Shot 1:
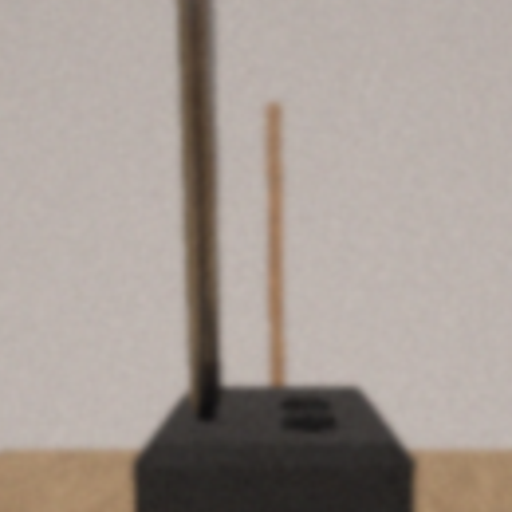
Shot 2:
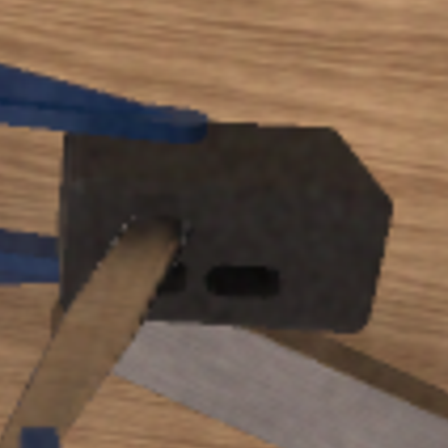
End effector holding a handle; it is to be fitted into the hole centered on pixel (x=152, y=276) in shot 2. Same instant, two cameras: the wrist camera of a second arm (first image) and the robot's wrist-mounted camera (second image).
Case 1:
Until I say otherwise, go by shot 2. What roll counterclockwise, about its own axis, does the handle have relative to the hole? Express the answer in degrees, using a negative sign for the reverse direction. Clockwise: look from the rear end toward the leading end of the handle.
4

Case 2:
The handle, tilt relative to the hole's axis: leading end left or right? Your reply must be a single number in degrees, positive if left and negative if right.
-16

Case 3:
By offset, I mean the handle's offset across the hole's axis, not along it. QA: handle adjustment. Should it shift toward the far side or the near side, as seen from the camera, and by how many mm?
Far side, 12.2 mm

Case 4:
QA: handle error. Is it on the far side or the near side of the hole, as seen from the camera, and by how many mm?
Near side, 12.2 mm

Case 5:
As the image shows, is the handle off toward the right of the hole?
Yes

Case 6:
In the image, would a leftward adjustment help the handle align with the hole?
Yes

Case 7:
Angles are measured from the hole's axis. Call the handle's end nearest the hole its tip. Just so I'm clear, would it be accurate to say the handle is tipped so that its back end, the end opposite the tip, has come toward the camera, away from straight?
Yes

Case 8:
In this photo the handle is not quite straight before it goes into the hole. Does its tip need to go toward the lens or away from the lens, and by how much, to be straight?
Toward the lens, 5°

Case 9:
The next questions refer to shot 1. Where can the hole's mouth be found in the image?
[309, 422]

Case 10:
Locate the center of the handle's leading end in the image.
[205, 409]

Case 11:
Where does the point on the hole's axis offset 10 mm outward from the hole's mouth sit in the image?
[310, 342]

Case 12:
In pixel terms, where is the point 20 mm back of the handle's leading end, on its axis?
[201, 252]

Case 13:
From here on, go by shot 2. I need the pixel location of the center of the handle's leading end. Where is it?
[163, 221]

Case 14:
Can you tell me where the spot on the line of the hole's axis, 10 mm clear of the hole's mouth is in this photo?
[156, 296]

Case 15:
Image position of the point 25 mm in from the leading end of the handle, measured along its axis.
[135, 266]

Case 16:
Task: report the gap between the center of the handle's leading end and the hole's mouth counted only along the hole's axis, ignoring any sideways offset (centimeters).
0.17

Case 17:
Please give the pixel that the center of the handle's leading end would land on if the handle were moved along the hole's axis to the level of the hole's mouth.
[162, 218]

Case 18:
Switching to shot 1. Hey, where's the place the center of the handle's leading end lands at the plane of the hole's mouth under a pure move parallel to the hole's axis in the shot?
[205, 422]
